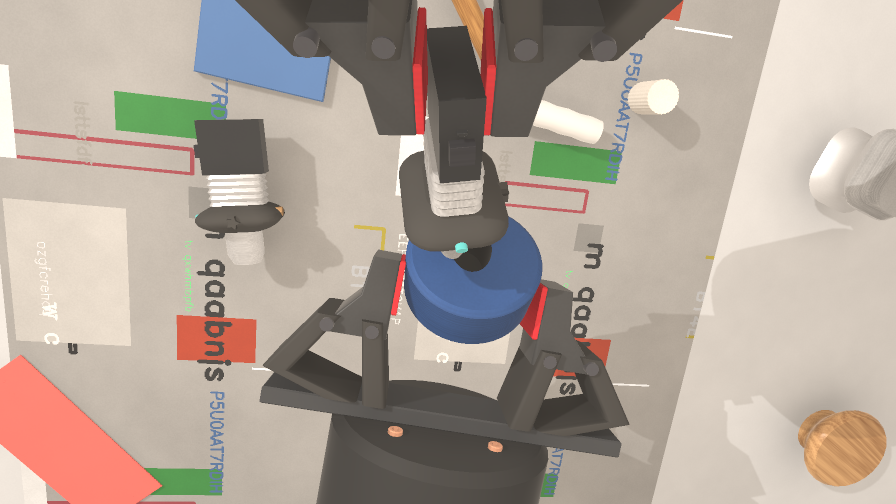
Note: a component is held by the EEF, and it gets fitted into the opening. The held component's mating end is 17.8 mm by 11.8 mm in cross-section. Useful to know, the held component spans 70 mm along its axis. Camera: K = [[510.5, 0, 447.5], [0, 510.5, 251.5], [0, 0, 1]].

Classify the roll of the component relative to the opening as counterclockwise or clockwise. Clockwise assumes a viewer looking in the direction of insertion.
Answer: Counterclockwise
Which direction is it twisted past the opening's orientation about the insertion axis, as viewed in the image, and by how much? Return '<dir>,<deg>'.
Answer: counterclockwise,8
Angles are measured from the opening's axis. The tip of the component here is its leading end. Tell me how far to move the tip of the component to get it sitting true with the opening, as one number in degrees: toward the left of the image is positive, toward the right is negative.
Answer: 6°
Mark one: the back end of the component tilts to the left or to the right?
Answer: left
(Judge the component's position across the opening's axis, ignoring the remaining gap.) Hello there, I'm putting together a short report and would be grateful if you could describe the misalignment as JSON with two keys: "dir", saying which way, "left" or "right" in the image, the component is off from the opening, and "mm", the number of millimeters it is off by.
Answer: {"dir": "left", "mm": 7}
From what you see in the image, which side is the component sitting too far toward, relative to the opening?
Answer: The left
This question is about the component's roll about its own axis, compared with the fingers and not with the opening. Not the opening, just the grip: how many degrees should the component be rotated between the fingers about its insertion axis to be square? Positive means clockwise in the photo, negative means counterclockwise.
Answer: 8°
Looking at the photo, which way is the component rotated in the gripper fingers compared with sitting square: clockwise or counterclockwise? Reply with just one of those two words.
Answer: counterclockwise
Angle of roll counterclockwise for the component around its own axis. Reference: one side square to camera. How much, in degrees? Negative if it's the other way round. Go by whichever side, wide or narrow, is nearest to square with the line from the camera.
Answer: 8
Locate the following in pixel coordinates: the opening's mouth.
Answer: (471, 246)
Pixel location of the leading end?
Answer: (451, 243)
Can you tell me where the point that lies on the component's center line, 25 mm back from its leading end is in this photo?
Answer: (451, 193)
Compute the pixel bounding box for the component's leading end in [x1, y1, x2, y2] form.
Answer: [438, 228, 463, 258]
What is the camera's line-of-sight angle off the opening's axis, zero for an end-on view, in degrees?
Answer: 37
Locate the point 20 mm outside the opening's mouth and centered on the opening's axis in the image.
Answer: (480, 209)
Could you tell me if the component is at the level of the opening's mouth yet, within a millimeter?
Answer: Yes
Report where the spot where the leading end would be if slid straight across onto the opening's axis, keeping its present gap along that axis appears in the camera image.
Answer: (471, 245)
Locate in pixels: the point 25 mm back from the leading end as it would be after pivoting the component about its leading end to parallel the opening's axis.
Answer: (460, 194)
